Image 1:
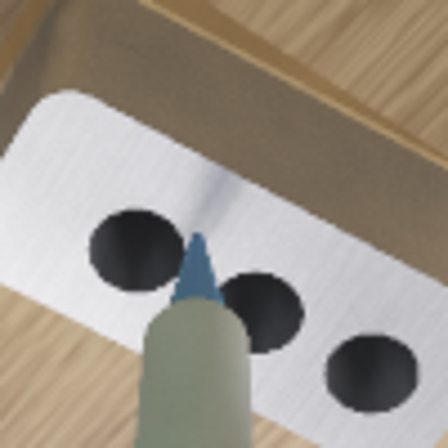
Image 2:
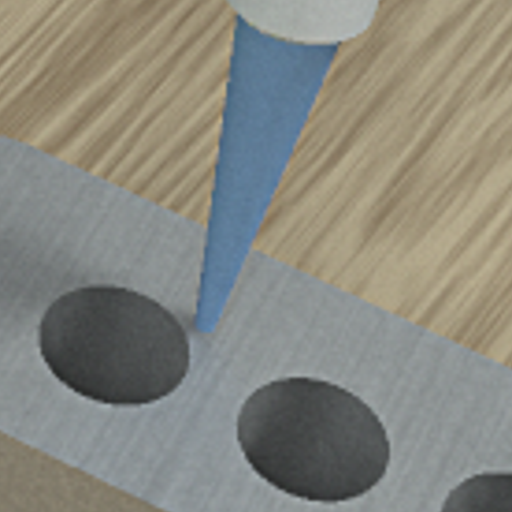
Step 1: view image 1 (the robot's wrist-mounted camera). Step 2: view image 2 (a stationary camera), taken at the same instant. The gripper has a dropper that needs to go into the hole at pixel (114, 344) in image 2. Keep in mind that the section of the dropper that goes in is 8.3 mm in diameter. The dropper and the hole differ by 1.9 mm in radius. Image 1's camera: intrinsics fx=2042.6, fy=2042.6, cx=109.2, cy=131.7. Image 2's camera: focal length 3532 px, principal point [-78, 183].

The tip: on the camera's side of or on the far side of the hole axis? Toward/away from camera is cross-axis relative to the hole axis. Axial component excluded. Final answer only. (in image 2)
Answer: far side
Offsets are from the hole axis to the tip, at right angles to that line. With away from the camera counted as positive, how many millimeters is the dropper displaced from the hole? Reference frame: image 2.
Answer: 4.5 mm
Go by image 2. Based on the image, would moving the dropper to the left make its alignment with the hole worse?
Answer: No
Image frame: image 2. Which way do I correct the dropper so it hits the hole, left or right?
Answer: left
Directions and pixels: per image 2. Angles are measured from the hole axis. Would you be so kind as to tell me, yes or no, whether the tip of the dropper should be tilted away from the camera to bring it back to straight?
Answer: Yes
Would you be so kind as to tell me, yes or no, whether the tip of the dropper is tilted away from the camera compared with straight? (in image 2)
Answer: No
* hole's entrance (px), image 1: [136, 251]
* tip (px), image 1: [197, 238]
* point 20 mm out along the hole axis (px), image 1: [127, 339]
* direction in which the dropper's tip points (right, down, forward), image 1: [0.05, -0.31, 0.95]
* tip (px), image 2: [204, 325]
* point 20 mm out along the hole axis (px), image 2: [166, 169]
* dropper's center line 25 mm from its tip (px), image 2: [276, 71]
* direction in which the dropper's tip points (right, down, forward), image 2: [-0.16, 0.77, 0.62]
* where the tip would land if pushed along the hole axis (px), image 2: [203, 327]
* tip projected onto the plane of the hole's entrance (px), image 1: [197, 237]
